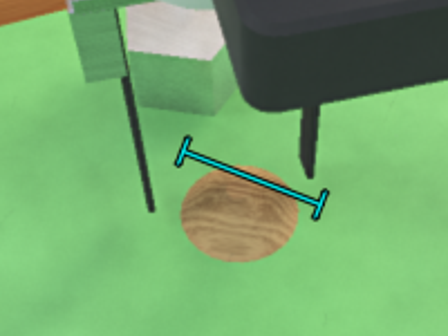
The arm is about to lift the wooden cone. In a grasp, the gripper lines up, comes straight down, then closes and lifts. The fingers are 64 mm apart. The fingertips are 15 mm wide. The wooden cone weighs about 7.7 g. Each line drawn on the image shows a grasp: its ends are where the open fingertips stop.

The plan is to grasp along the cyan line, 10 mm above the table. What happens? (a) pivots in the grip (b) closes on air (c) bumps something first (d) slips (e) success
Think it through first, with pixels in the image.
Open fingertips: [183, 151] and [320, 204]
Way in: clear.
The fingers overlap it by 6 mm from their tips.
They meet a corner or a slope.
That's too steep for friction to hold.
Answer: d
